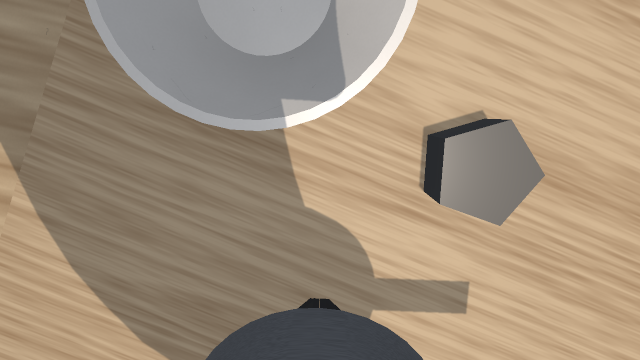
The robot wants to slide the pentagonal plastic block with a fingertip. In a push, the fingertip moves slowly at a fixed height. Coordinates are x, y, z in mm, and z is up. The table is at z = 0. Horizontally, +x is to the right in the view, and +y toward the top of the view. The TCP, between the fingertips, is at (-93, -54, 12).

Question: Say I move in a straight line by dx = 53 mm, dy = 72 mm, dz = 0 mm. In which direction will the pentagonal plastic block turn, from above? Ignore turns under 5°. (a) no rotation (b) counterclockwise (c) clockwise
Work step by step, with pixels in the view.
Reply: The push goes from (319, 306) to (462, 127).
In the view, it goes mostly up.
The center of mass is at (475, 168).
The push's line passes left of the center of mass.
Pushing up, left of the center of mass, turns it clockwise.
Answer: c

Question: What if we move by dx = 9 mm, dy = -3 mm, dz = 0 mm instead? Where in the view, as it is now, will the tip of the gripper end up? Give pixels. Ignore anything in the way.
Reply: (340, 312)
